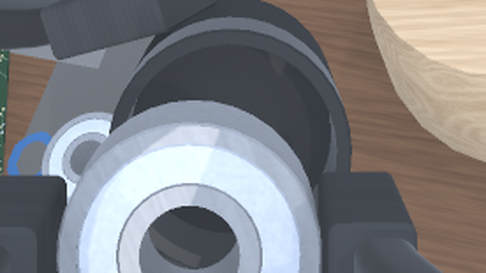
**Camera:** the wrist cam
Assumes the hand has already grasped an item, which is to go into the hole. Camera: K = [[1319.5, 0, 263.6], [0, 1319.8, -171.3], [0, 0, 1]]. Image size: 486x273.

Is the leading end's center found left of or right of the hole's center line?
left
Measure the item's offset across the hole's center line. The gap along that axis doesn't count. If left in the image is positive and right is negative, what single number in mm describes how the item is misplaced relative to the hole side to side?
+4 mm
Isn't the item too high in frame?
No
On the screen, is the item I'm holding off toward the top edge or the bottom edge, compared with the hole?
bottom
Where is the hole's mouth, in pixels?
(229, 152)
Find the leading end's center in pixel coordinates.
(194, 222)
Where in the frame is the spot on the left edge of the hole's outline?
(122, 152)
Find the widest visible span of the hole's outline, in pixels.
215
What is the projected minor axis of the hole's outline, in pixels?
212
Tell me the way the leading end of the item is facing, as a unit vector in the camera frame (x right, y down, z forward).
[-0.01, 0.02, 1.00]
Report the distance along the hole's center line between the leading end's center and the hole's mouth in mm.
Hard to tell from nearly end-on: about 11 to 32 mm. A side view would settle it.
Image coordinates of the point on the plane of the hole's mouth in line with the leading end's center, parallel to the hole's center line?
(202, 168)
